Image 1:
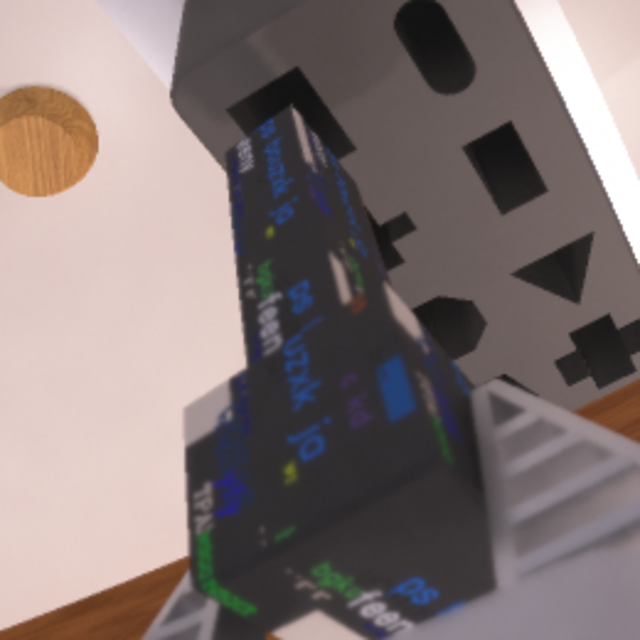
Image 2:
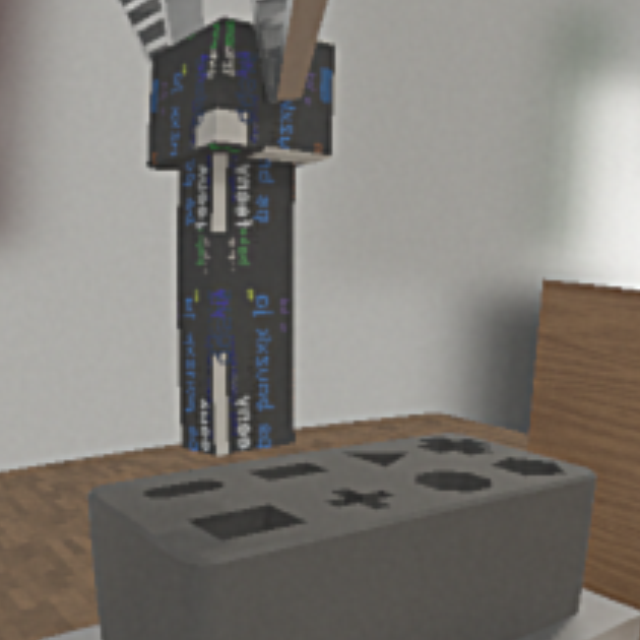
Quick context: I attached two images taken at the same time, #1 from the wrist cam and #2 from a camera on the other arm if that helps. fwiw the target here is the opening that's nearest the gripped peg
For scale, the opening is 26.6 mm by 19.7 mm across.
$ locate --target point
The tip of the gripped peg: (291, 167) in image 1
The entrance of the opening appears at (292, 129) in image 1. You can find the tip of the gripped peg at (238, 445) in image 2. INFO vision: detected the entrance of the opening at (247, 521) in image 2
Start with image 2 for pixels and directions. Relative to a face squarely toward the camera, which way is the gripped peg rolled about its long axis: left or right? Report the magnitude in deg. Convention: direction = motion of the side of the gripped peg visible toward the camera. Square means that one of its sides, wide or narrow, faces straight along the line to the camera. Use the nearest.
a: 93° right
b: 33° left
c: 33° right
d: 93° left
c
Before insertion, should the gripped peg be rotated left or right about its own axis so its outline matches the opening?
left
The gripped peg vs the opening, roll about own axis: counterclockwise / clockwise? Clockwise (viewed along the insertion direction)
counterclockwise
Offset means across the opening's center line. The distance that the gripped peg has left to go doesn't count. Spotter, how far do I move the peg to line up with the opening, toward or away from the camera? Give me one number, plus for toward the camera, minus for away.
-1.3 mm
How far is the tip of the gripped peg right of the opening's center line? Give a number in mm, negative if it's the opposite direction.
-2.2
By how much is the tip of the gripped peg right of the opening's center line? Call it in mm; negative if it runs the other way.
-2.2
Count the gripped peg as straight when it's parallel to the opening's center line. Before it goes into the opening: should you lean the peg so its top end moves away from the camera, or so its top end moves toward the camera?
toward
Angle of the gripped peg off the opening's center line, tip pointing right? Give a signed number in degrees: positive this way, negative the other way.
2
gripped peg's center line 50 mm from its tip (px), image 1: (325, 312)
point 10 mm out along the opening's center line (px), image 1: (295, 150)
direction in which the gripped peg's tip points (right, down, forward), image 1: [-0.15, -0.62, 0.77]
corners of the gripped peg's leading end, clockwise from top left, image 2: (181, 448), (257, 436), (295, 443), (216, 456)
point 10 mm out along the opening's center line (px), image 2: (246, 485)
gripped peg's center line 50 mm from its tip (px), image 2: (235, 250)
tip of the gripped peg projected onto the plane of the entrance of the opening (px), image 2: (238, 523)
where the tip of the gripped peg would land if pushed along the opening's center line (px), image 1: (286, 121)
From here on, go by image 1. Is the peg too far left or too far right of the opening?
left
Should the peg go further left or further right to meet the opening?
right
